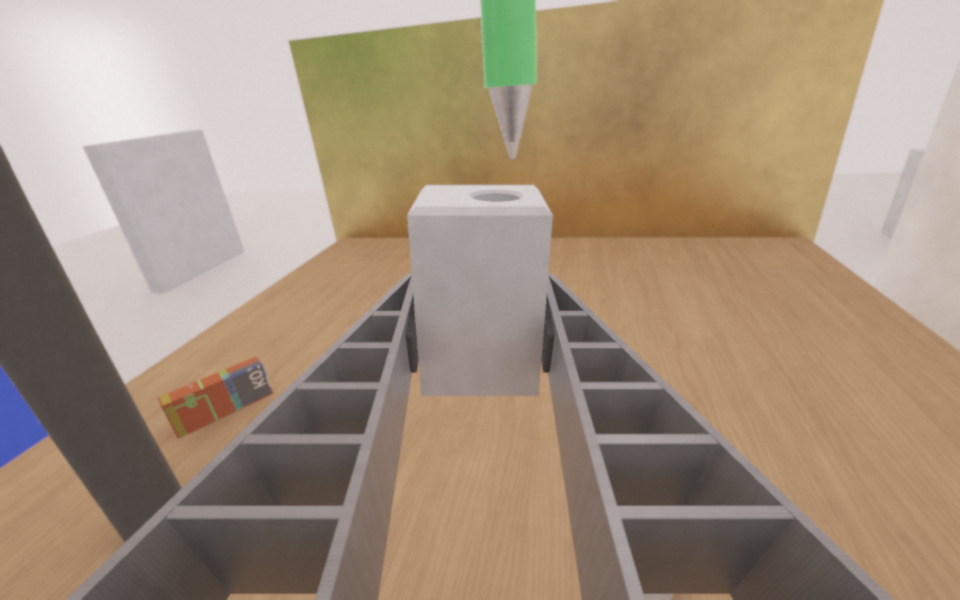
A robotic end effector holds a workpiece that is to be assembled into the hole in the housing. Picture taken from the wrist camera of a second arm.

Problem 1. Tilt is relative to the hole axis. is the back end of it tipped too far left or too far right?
left
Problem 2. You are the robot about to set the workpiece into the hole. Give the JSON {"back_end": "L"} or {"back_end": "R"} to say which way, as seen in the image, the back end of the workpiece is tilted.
{"back_end": "L"}
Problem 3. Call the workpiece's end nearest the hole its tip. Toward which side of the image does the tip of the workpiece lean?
Right
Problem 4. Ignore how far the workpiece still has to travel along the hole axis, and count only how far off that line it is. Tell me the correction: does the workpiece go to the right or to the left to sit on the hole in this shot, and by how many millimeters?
To the left, 3.1 millimeters
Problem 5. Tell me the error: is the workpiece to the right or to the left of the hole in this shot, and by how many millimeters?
To the right, 3.1 millimeters
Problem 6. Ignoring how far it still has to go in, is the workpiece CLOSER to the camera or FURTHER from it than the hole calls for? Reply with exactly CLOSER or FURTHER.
CLOSER
